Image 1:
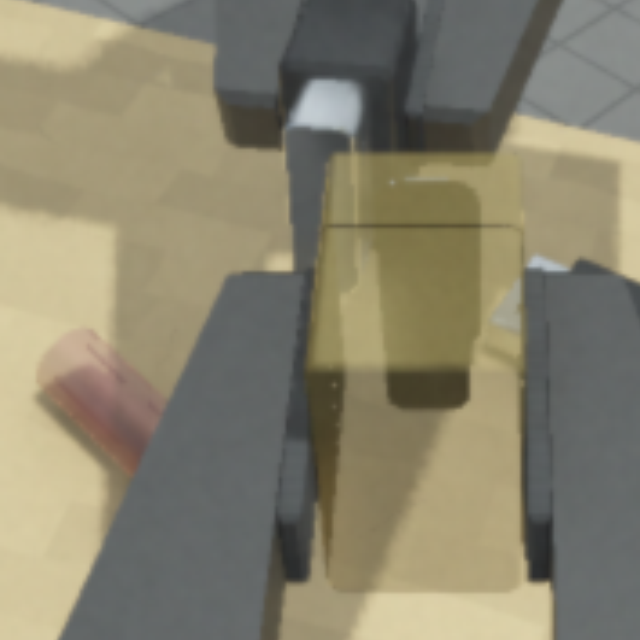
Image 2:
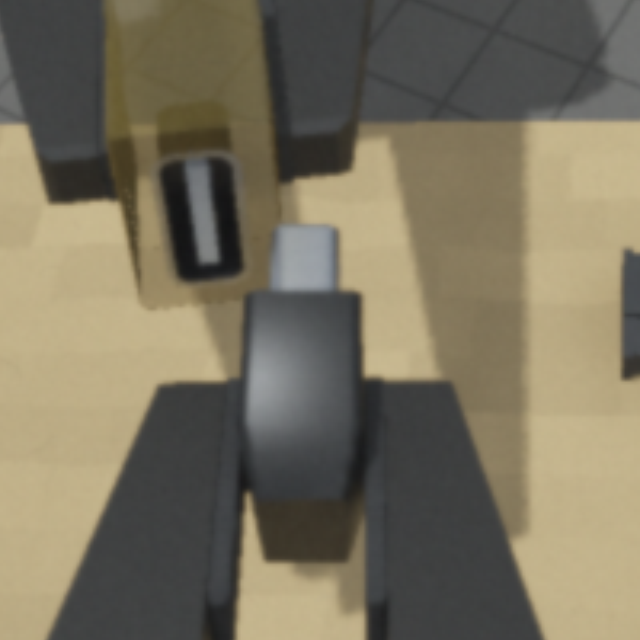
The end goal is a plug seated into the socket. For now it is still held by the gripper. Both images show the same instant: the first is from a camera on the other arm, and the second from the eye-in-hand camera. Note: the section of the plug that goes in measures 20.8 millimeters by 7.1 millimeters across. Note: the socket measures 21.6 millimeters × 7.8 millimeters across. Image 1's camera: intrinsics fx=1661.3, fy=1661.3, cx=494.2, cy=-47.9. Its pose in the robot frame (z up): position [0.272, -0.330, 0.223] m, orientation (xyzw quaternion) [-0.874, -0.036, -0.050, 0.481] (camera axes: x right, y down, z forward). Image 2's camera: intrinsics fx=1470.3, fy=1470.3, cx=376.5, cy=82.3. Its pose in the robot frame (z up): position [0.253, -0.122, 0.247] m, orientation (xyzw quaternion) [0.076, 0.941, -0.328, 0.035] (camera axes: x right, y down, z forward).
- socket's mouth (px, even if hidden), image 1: [429, 268]
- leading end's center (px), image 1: [321, 211]
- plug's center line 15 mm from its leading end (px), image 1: [352, 123]
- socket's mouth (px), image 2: [203, 222]
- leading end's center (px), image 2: [308, 273]
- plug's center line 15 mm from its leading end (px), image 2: [306, 403]
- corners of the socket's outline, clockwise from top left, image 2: [156, 162], [231, 154], [245, 276], [177, 284]
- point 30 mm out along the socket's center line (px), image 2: [220, 465]
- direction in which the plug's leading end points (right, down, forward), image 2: [-0.01, -0.80, 0.59]
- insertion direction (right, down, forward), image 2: [-0.14, -0.71, 0.69]
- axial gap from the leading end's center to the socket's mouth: 8.0 mm
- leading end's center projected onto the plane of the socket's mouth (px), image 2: [301, 215]
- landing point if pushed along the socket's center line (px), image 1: [314, 273]
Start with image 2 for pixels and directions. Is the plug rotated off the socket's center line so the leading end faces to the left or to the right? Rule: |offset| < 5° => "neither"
right
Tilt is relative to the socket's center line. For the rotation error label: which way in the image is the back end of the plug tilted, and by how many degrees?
Left, 7°
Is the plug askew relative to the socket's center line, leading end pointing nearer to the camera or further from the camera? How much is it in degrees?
7° nearer
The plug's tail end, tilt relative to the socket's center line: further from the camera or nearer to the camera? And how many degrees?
7° further
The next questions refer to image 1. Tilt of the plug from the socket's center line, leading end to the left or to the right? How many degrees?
8° left
